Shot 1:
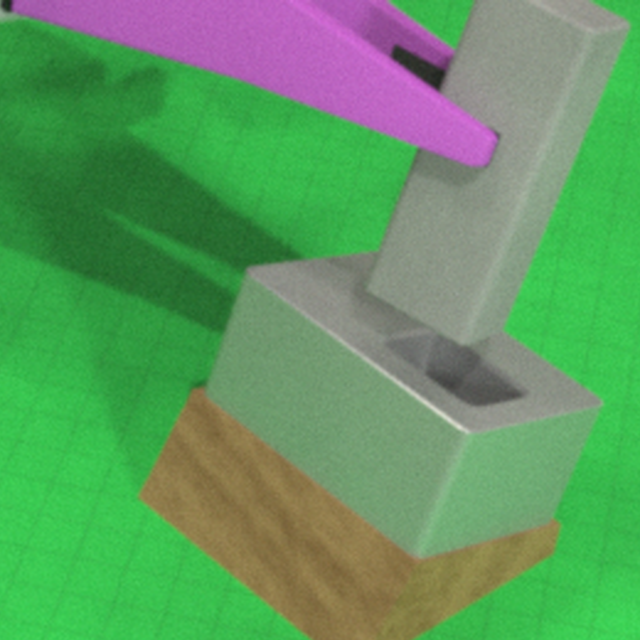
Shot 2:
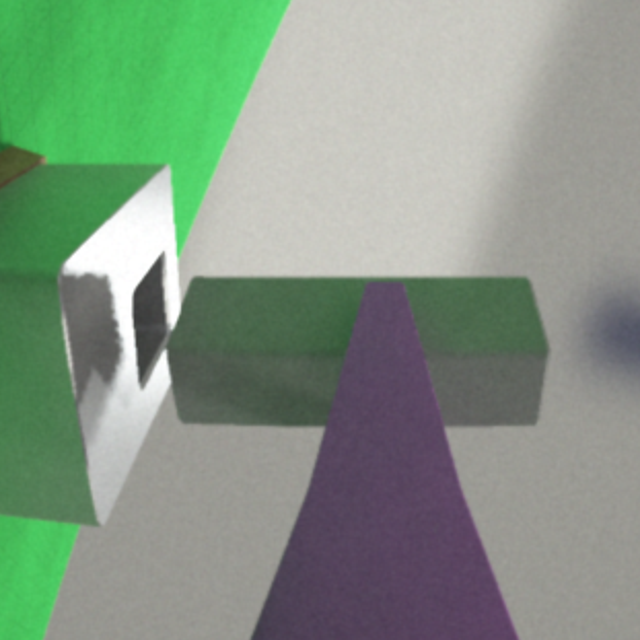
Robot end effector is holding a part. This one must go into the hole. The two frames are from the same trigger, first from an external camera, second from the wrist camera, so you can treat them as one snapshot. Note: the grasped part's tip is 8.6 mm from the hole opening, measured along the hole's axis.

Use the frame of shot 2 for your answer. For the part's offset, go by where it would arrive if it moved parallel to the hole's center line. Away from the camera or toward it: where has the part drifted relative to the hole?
Toward it

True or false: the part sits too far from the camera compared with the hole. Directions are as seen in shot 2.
False

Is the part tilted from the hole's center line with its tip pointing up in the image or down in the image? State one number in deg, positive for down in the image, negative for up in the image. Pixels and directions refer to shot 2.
1.1

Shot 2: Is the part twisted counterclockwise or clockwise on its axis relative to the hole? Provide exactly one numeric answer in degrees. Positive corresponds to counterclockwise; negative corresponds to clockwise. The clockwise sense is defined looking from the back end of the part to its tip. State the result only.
11.0

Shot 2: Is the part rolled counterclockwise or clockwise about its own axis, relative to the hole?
Counterclockwise

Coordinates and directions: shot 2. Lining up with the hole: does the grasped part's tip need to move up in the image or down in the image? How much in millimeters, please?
Up, 6.2 mm

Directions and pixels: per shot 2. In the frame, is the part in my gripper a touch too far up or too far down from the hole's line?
down
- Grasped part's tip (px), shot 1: (432, 312)
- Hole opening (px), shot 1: (454, 366)
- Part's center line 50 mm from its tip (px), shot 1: (520, 92)
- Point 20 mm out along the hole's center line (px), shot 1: (488, 282)
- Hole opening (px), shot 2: (153, 316)
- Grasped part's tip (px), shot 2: (184, 348)
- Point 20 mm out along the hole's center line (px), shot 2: (246, 320)
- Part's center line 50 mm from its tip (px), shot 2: (434, 350)
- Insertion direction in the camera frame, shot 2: [-1.00, -0.02, -0.02]
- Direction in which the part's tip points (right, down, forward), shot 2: [-1.00, 0.00, 0.00]
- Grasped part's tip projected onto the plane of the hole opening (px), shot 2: (144, 346)
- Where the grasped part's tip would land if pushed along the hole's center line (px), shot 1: (418, 347)

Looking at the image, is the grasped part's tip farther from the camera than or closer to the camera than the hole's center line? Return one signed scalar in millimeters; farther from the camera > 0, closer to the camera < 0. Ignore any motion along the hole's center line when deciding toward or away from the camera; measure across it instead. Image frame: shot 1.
2.1

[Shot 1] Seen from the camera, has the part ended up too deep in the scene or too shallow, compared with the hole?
Too deep
